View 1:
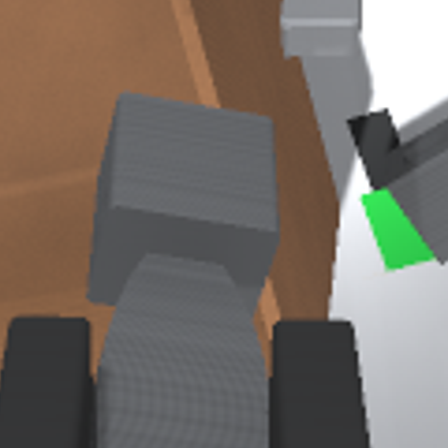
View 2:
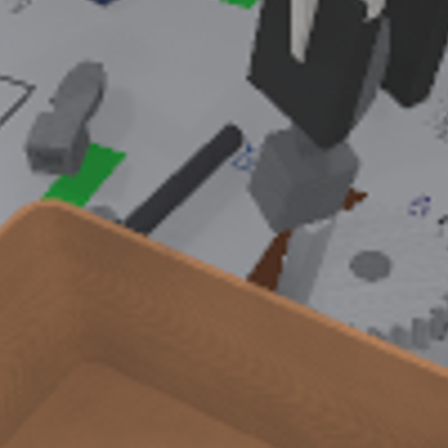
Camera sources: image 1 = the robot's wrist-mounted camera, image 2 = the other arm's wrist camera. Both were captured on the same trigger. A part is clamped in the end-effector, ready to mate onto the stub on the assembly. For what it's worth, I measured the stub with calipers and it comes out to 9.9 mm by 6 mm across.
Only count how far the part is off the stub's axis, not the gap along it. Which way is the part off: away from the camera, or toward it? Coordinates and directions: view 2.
toward
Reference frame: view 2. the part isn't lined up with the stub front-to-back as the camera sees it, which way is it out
forward, toward the camera
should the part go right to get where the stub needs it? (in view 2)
yes
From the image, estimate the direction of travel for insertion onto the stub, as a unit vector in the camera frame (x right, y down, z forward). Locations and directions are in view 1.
[0.11, -0.50, 0.86]
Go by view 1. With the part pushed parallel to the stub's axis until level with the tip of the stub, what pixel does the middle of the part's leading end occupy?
x=205, y=44
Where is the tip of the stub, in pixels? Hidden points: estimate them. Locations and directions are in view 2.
x=317, y=216
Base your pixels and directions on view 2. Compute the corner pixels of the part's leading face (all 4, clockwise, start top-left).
x=245, y=187, x=310, y=170, x=339, y=216, x=273, y=234
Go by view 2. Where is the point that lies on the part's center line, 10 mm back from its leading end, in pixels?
x=303, y=175
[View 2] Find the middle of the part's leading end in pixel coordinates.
x=292, y=201
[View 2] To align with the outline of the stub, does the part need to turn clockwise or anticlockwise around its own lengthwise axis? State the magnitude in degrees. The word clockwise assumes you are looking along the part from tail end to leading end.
18° anticlockwise
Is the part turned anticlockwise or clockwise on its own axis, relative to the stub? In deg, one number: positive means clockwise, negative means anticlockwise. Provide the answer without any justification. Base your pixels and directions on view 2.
18
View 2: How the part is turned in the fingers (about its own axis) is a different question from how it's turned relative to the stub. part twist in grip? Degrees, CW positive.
+12°
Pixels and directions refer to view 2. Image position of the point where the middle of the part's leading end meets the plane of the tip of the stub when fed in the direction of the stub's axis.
x=279, y=248
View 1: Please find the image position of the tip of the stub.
x=320, y=41
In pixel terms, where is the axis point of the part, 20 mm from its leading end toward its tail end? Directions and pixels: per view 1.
x=182, y=276
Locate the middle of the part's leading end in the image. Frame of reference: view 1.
x=184, y=149
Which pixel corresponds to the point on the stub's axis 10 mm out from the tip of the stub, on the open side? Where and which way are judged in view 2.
x=325, y=194
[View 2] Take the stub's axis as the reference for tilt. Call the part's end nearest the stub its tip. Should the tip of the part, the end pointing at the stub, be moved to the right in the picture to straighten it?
Yes
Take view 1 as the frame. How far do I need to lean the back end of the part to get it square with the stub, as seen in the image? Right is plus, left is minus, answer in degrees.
-7°
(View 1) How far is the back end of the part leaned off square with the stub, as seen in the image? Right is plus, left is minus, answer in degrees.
7°
